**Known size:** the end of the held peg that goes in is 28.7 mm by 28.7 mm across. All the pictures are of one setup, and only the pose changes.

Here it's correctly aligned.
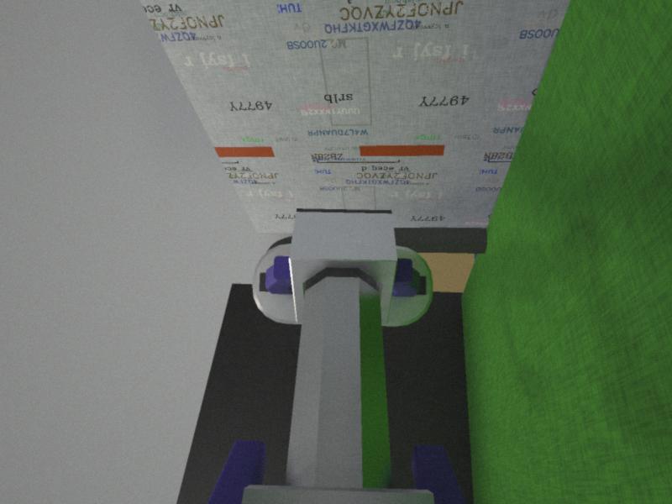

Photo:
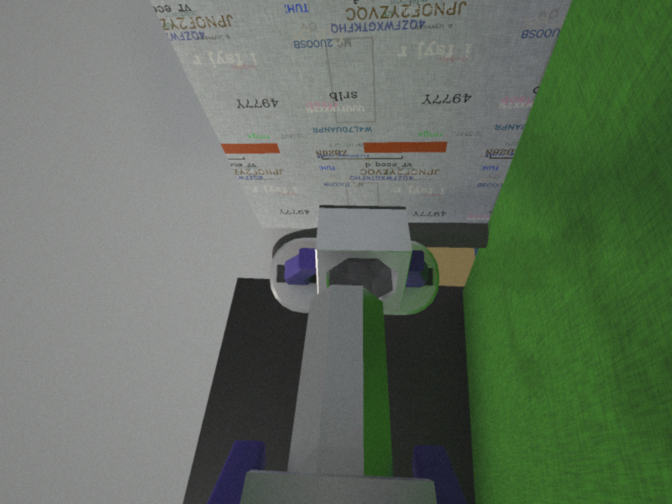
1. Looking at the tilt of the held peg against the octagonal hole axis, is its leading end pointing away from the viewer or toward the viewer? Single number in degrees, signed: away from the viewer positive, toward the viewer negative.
7
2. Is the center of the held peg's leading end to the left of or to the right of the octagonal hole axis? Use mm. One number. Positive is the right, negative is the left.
-6.5

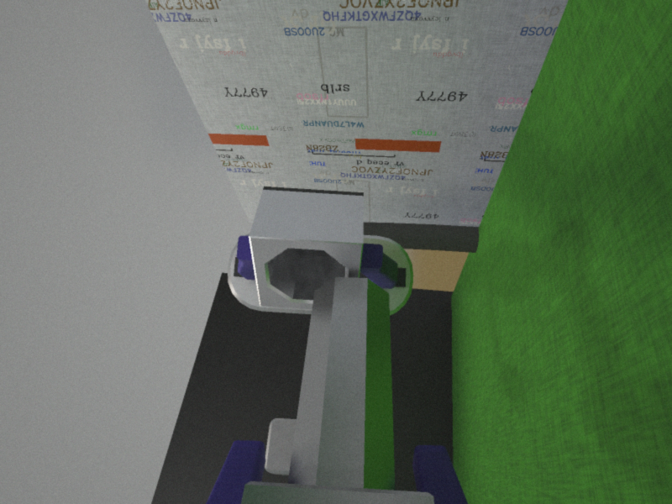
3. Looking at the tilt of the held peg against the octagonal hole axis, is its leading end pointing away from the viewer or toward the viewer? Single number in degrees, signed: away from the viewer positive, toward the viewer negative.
1
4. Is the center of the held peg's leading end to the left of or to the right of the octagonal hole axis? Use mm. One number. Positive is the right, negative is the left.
18.1

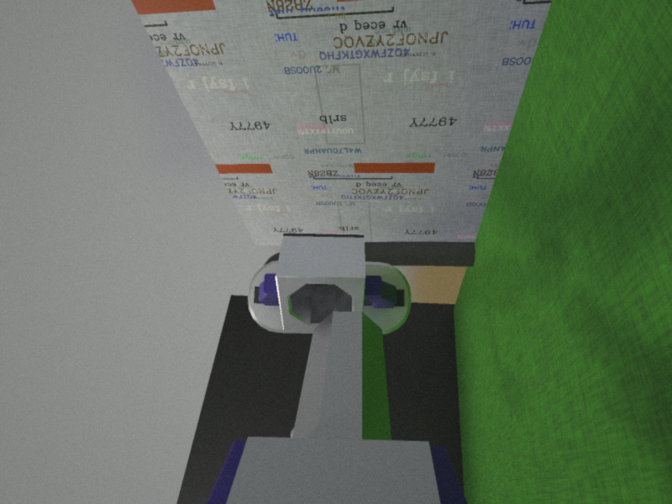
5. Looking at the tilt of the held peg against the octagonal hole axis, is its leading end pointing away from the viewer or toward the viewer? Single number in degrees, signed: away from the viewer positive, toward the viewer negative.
21
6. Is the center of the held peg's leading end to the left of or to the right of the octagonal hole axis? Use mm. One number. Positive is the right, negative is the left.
12.5

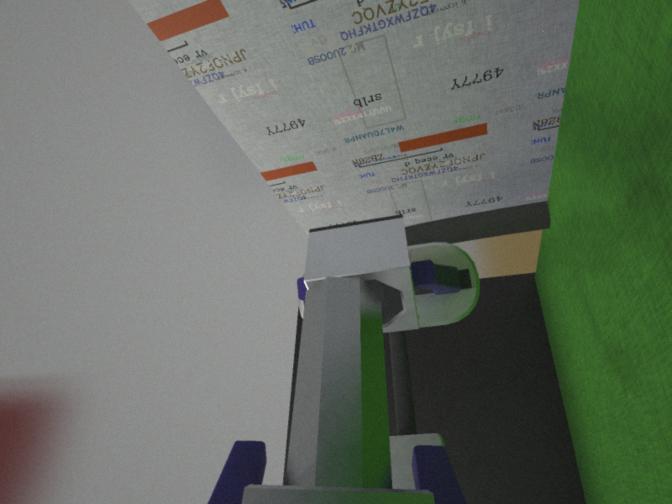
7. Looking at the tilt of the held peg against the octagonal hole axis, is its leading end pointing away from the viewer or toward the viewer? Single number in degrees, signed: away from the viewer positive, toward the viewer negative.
0
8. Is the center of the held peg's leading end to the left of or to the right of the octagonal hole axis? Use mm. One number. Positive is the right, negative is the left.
-8.9

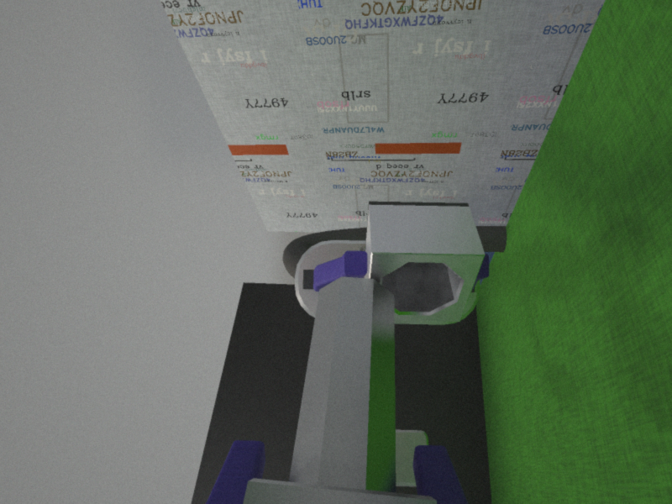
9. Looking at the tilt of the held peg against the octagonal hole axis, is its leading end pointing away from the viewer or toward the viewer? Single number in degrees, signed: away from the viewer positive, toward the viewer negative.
1
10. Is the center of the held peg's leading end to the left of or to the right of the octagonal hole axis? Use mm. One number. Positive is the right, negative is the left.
-25.0

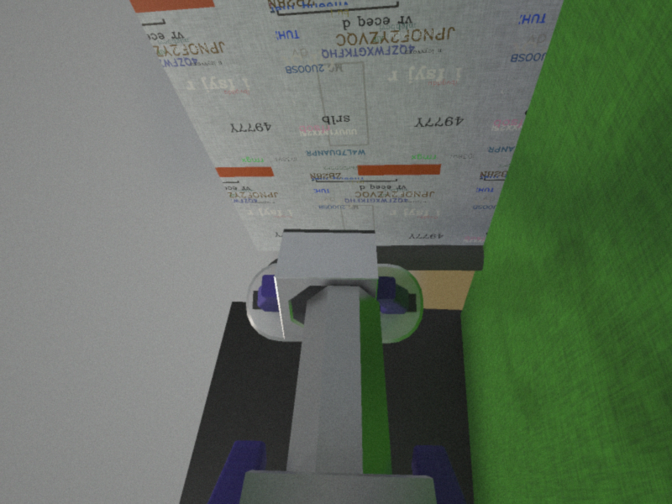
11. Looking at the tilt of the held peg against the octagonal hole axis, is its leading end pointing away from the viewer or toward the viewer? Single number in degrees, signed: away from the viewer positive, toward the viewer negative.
4
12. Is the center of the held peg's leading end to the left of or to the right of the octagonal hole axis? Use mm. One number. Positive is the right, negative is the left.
6.5
